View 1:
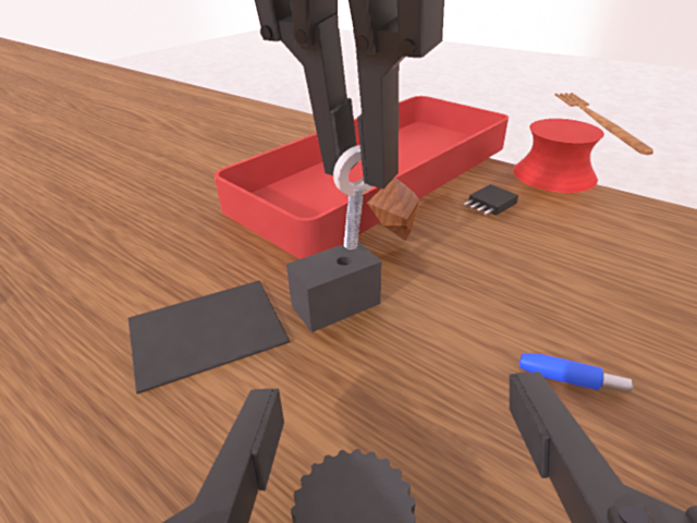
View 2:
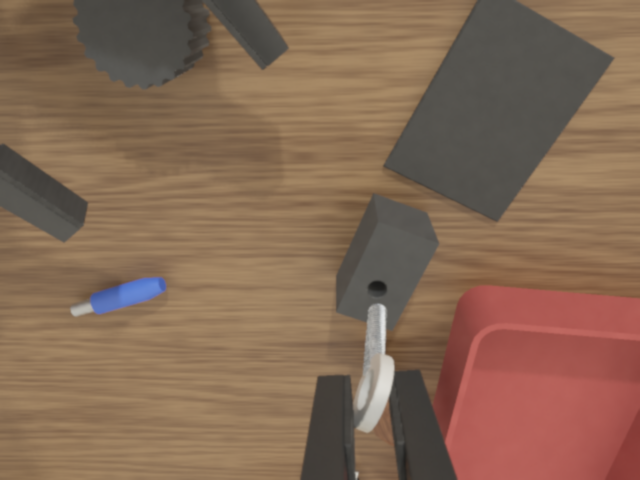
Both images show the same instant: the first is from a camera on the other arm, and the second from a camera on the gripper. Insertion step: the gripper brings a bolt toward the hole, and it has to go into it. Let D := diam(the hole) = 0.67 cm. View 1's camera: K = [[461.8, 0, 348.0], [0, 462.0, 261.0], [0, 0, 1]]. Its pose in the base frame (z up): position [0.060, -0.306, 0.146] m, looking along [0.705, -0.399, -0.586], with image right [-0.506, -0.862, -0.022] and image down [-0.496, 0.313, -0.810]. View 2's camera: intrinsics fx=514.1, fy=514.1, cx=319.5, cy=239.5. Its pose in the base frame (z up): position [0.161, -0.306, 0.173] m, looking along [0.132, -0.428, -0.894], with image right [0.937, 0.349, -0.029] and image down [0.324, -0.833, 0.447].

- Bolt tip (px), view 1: (350, 245)
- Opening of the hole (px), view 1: (344, 260)
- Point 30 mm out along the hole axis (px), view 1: (342, 201)
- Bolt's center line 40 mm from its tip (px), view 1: (358, 164)
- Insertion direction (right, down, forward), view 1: [0.02, 0.81, 0.59]
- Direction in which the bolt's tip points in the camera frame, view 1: [-0.08, 0.78, 0.62]
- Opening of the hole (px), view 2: (377, 289)
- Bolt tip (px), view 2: (377, 310)
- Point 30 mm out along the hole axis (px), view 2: (384, 345)
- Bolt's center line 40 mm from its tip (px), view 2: (371, 399)
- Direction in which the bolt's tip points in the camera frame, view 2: [0.14, -0.47, 0.87]
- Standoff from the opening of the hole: 5.5 mm
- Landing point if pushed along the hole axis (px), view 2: (376, 301)
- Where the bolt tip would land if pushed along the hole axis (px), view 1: (350, 255)
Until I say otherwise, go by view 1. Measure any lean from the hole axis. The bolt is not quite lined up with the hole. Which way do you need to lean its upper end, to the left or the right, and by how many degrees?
To the left, 6°
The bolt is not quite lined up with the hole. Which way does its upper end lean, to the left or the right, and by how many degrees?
To the right, 6°
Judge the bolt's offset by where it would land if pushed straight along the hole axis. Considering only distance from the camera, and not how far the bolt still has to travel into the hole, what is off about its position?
It is too far from the camera
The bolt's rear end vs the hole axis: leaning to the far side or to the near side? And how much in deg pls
Near side, 3°
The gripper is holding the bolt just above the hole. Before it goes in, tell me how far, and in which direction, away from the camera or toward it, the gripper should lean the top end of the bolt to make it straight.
3 degrees, away from the camera
